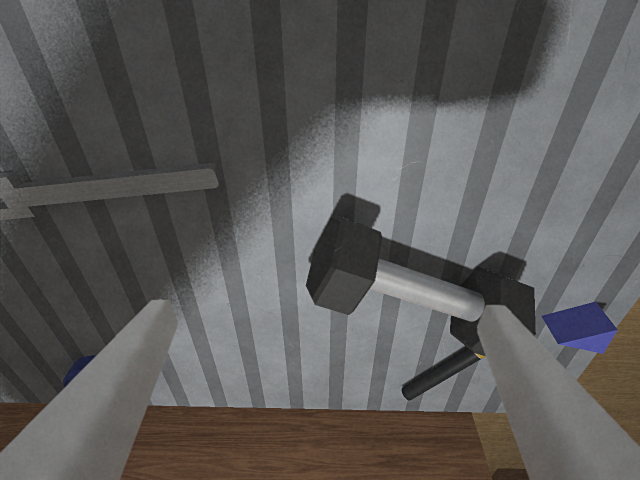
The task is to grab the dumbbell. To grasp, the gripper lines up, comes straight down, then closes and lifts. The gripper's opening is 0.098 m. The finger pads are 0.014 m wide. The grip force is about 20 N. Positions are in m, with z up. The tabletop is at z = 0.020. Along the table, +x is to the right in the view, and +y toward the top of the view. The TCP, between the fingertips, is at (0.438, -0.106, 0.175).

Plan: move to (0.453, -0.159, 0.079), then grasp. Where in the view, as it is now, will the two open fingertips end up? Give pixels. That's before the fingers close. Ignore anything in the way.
(272, 251) and (431, 253)

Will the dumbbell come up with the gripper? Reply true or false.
false
